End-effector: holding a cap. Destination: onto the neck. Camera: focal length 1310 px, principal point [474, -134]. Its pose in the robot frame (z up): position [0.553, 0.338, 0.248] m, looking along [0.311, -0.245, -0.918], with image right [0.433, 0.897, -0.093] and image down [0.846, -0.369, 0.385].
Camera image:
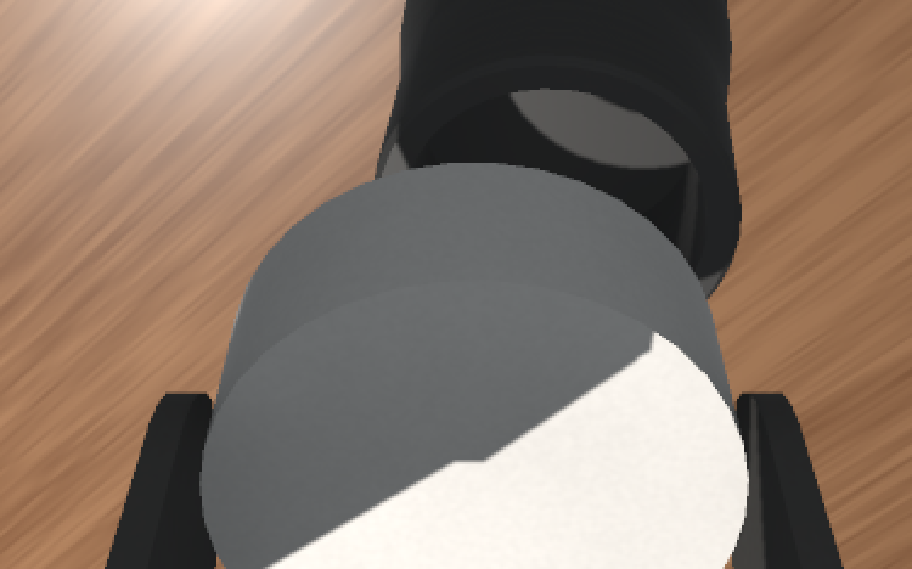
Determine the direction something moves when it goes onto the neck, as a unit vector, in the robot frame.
[0.00, 0.00, -1.00]
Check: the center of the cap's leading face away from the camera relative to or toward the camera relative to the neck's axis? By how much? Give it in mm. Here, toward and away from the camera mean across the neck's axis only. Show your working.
Leading end at [474, 362], neck at [554, 219]
Gap along the axis ≈ 21.2 mm
Pushed straight on, it lands at [492, 217]
Its miss has a component of 4.7 px away from the camera
Scale that way ≈ 7.65 px/mm
Offset = 4.7 / 7.65 = 0.6 mm
So: away, 0.6 mm
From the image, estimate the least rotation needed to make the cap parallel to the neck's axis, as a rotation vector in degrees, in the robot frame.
[5, -2, 0]
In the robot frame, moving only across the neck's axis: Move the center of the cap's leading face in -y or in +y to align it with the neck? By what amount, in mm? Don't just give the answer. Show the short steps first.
Move right ≈ 6.6 mm, along [0.49, 0.87, 0.00]
Move away from the camera ≈ -0.6 mm, along [0.87, -0.49, 0.00]
y: 6.6 × 0.87 + -0.6 × -0.49 = 6.0 mm
So: +y, 6.0 mm
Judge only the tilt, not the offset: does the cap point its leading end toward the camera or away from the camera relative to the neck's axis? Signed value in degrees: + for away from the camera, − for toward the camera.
1
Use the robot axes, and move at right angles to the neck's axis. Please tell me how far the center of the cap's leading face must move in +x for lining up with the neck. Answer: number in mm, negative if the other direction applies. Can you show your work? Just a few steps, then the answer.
Move right ≈ 6.6 mm, along [0.49, 0.87, 0.00]
Move away from the camera ≈ -0.6 mm, along [0.87, -0.49, 0.00]
x: 6.6 × 0.49 + -0.6 × 0.87 = 2.7 mm
So: 2.7
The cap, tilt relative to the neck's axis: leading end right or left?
left
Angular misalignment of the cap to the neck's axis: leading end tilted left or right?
left
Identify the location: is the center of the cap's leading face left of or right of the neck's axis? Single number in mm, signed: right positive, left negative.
-6.6
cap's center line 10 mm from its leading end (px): [474, 449]
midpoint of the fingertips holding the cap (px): [474, 427]
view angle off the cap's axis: 43°
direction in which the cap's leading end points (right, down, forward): [0.00, -0.38, 0.92]
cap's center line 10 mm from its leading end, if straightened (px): [463, 449]
